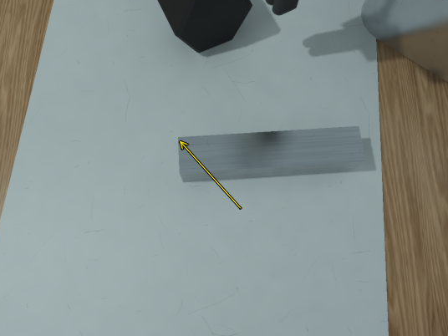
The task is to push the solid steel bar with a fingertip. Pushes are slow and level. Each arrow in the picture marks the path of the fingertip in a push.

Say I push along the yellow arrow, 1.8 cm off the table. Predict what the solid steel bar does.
It slides, and turns clockwise by about 20° (seen from above).
